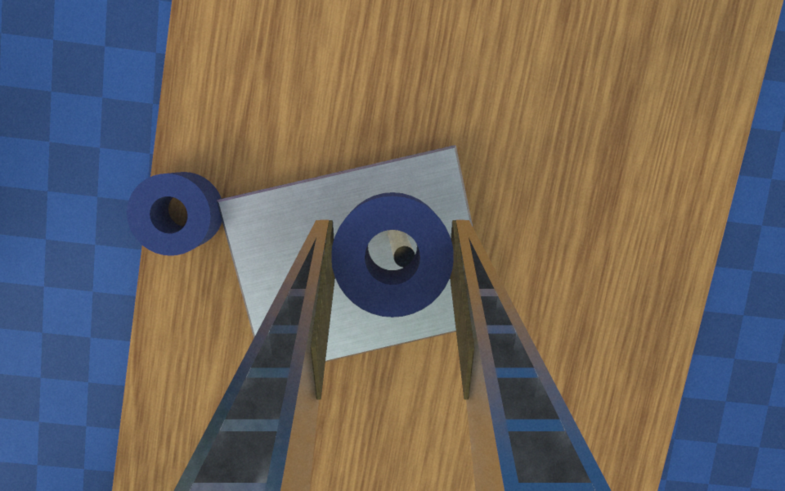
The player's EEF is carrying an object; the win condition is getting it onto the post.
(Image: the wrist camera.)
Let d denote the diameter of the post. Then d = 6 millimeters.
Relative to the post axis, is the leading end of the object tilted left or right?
right
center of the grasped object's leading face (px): [392, 246]
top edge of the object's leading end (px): [392, 192]
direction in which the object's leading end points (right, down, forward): [0.00, -0.13, 0.99]
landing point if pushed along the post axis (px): [391, 243]
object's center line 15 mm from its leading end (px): [392, 254]
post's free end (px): [404, 256]

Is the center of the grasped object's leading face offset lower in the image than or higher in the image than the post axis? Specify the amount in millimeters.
3.9 mm higher
